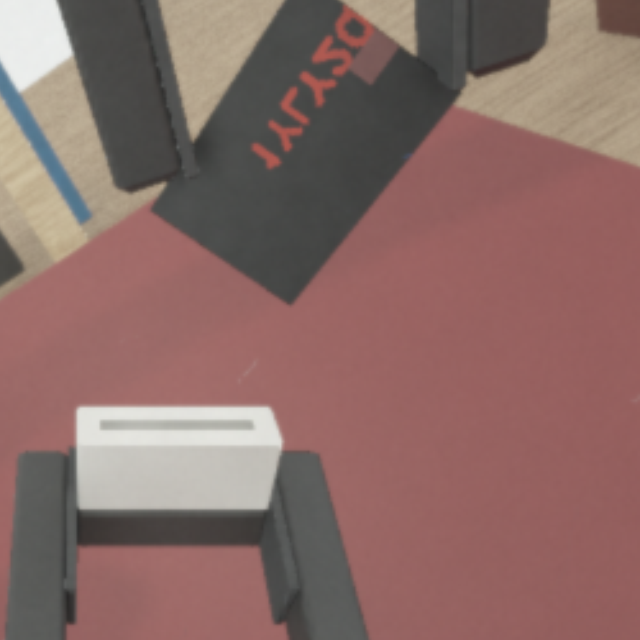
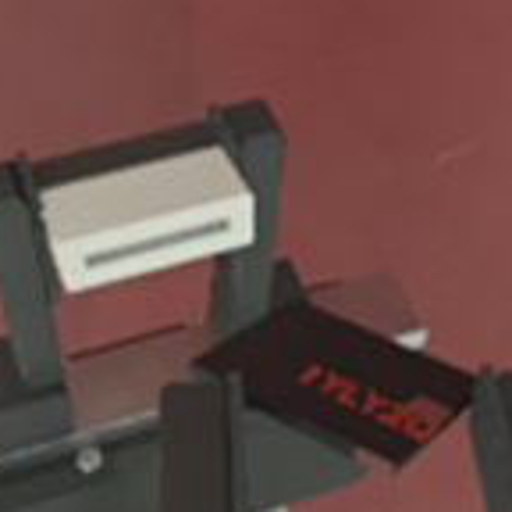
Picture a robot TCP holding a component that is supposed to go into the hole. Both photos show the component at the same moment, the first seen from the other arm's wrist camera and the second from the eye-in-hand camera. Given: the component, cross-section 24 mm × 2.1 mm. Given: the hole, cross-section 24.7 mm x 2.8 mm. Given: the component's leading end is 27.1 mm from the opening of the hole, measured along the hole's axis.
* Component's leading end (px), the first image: [220, 257]
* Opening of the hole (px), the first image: [176, 425]
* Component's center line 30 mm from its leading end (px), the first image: [370, 49]
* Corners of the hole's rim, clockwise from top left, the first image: [99, 419], [252, 419], [255, 430], [99, 430]
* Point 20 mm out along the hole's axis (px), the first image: [188, 313]
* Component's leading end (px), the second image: [242, 333]
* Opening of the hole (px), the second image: [159, 242]
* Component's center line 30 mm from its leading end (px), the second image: [428, 420]
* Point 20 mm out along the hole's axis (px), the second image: [199, 324]
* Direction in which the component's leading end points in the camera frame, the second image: [-0.76, -0.38, 0.53]
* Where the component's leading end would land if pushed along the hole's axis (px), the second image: [182, 221]
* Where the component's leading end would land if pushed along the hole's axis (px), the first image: [200, 413]
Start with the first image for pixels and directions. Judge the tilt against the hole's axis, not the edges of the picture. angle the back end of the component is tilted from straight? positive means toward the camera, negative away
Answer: -12°
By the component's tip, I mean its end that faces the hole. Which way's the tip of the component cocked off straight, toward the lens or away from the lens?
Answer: Toward
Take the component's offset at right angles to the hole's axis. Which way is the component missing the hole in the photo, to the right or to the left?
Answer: It's missing it to the right.
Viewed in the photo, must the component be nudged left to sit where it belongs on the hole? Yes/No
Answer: Yes
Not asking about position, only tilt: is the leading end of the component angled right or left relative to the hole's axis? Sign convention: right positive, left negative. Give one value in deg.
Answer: -29
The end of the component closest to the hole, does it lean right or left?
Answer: It leans left.
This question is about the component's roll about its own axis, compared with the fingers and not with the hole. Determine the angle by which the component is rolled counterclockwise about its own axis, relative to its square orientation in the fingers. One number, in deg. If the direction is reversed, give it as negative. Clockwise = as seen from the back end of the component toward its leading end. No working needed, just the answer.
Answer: -7
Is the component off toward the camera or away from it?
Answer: away
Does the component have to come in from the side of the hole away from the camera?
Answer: Yes
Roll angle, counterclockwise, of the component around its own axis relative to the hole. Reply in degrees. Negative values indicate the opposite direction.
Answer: -12
